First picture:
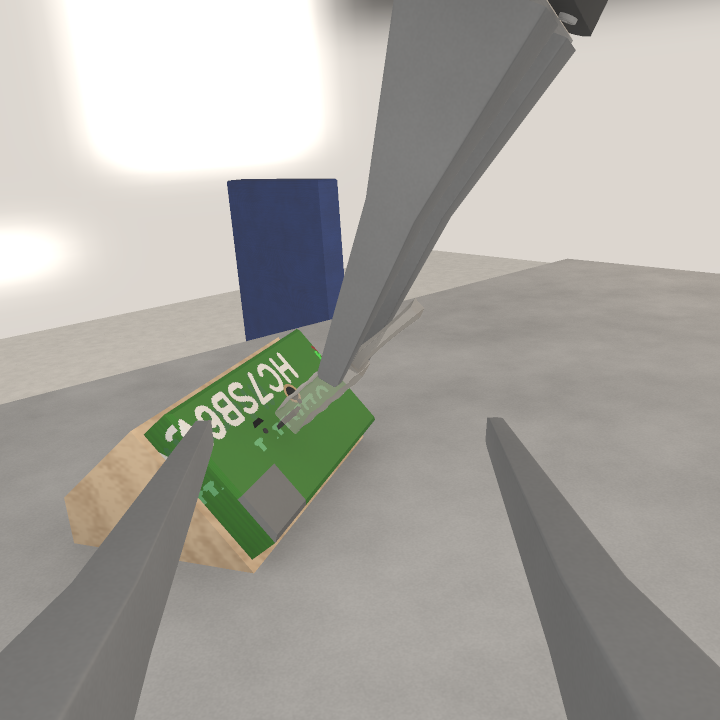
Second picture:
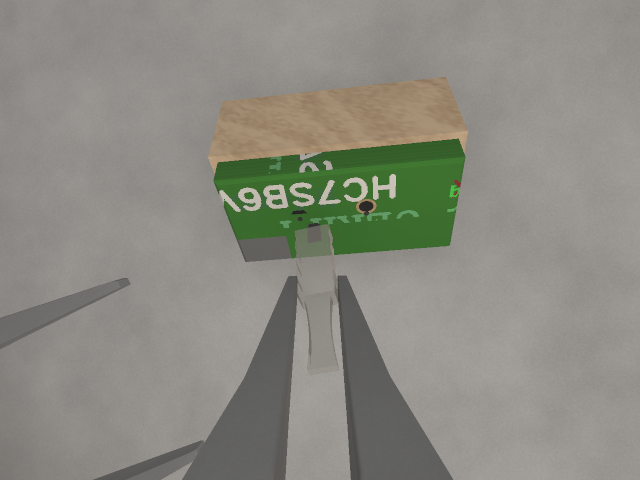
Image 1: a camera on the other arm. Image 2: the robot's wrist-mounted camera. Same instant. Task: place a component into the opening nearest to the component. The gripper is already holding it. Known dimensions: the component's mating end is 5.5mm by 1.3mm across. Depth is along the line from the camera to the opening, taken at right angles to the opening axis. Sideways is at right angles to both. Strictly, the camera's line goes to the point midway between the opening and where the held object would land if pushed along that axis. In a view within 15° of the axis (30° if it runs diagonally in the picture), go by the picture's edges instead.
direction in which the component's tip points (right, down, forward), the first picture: [-0.69, 0.59, 0.41]
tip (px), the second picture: (313, 224)

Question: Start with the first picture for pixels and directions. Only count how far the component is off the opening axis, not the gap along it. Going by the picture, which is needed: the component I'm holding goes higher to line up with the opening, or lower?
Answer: higher
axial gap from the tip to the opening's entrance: 2 mm

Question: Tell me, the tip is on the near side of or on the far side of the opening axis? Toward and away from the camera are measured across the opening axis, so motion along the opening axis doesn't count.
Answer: far side

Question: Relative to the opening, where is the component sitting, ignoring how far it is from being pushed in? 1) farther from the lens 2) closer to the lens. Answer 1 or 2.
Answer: 1
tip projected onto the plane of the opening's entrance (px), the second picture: (313, 220)
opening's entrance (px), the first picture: (257, 422)
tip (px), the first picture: (279, 424)
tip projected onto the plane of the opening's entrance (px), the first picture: (275, 428)
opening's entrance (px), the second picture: (298, 212)
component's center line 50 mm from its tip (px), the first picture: (387, 332)

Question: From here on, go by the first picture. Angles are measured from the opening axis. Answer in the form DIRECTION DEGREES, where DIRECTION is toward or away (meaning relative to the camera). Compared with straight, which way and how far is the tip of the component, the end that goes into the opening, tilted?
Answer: toward 3
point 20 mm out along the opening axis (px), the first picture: (296, 388)
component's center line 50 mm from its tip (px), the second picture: (320, 335)

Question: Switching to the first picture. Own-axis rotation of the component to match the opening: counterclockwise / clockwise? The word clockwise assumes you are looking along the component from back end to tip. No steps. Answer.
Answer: clockwise
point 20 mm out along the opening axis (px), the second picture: (297, 250)

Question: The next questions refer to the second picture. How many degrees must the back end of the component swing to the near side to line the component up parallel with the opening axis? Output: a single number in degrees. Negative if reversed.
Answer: 0

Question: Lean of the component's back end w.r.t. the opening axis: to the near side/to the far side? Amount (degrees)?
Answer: 0°
